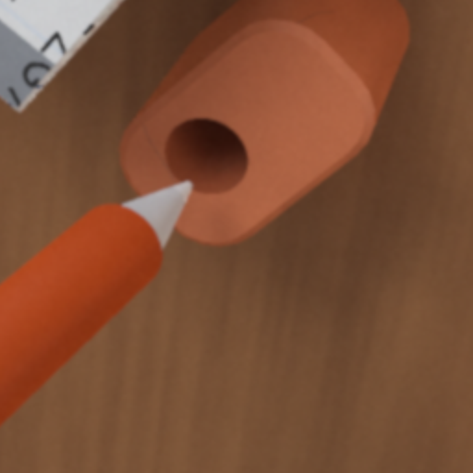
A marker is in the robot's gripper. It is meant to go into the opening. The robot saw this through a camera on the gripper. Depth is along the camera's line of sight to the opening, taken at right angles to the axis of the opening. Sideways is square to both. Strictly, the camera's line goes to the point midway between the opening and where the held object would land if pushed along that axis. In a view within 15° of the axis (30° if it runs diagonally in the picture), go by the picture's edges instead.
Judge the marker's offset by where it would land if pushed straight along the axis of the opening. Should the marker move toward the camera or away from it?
toward

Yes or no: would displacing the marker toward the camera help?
Yes

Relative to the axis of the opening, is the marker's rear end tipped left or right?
left
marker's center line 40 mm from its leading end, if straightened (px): (105, 321)
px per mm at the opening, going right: 6.1
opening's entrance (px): (206, 156)
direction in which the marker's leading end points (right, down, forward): [0.28, -0.35, 0.89]
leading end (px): (188, 185)
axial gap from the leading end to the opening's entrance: 9 mm
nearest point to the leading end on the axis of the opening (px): (190, 182)
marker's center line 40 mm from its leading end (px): (55, 304)
